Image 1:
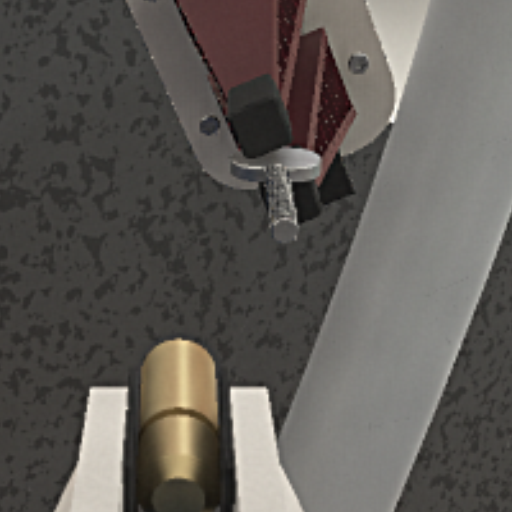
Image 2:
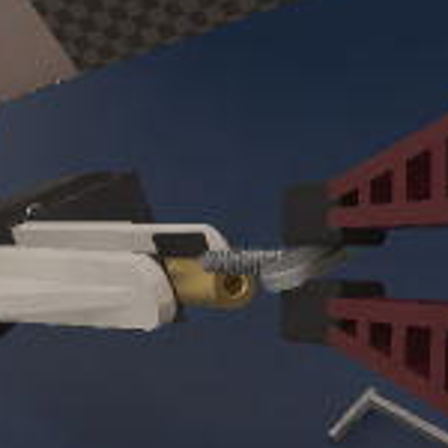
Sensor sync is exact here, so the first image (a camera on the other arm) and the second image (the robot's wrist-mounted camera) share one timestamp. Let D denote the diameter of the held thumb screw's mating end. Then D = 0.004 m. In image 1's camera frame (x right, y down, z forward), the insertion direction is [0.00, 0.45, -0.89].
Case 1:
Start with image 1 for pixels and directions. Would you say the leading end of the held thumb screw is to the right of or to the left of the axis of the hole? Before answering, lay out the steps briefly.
Leading end at (284, 231), hole at (178, 372)
Gap along the axis ≈ 21.8 mm
Pushed straight in, it lands at (297, 294)
Its miss has a component of 126.0 px to the right
Scale that way ≈ 7.82 px/mm
Offset = 126.0 / 7.82 = 16.1 mm
=> right
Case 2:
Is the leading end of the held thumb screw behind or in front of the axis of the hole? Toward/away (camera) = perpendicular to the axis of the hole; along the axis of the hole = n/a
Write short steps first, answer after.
Image 1: leading end at (284, 231), hole at (178, 372)
Image 2: leading end at (210, 261), hole at (234, 283)
Let g be the gap along the axis, d the offset away from image 1's camera, and s the offset to the right in image 1
s ≈ 16.1 mm
In image 1 it looks 19.9 mm out along the axis: 0.46 g - 0.88 d + 0.09 s = 19.9
In image 2 it looks -4.2 mm out along the axis: 0.53 g + 0.29 d - 0.8 s = -4.2
Solving: g = 21.7 mm, d = -9.6 mm
=> in front
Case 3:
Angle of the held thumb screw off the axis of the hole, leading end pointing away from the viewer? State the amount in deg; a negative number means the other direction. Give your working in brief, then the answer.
Leading end at (284, 231)
30 mm back along its center line: (274, 162)
If it were straight, that would be at (271, 163)
The difference has a component of 1.4 px toward the viewer
At about 5.9 px/mm, that's 1.4 / 5.9 = 0.2 mm
Its back end leans asin(0.2 / 30) = 0° that way
=> 0
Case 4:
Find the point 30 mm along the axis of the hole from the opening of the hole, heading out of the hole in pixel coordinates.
(178, 280)
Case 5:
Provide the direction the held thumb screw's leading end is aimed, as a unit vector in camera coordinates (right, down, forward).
[-0.02, 0.46, -0.89]
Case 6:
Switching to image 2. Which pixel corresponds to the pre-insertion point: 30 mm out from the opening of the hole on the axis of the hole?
(328, 287)
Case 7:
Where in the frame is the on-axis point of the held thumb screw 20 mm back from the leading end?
(275, 262)
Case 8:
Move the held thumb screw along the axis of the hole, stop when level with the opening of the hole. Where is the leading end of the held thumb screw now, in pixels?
(150, 261)
